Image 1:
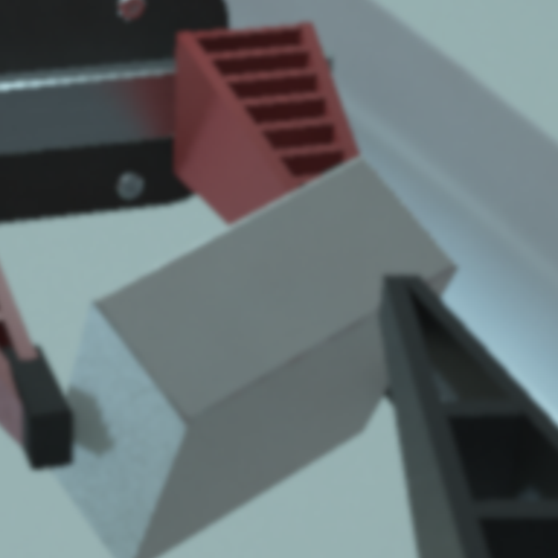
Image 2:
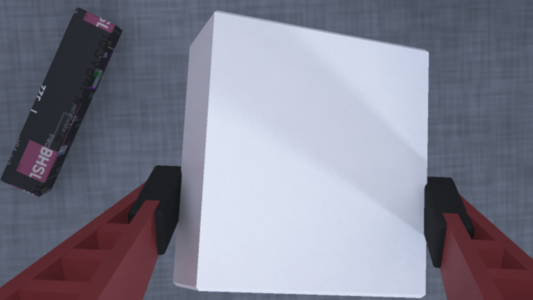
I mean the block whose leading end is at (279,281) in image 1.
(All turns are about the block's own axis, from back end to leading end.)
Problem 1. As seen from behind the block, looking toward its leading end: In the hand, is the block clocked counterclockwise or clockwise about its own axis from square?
Clockwise
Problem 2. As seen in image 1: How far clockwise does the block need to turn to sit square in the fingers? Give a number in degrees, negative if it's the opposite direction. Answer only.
22.6
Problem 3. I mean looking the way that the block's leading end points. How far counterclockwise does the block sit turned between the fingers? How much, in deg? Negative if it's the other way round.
-22.6
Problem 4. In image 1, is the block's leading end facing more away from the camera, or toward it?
Toward
